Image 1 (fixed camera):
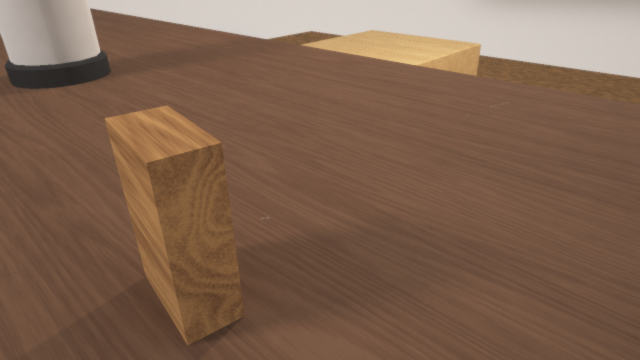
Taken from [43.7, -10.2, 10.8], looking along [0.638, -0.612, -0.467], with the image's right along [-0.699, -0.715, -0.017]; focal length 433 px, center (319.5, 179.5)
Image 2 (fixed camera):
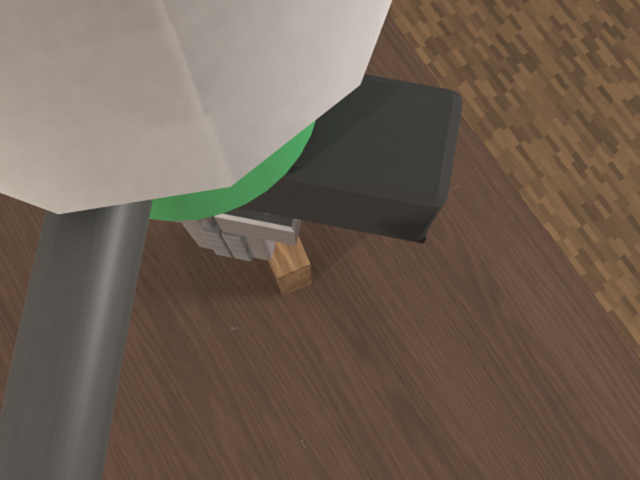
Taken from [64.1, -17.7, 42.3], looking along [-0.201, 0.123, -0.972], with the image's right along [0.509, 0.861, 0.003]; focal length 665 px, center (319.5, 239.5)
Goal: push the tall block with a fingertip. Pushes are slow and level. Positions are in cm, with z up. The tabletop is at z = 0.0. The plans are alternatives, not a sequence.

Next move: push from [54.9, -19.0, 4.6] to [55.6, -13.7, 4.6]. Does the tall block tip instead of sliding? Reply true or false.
true

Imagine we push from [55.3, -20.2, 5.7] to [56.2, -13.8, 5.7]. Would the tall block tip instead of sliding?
Yes.
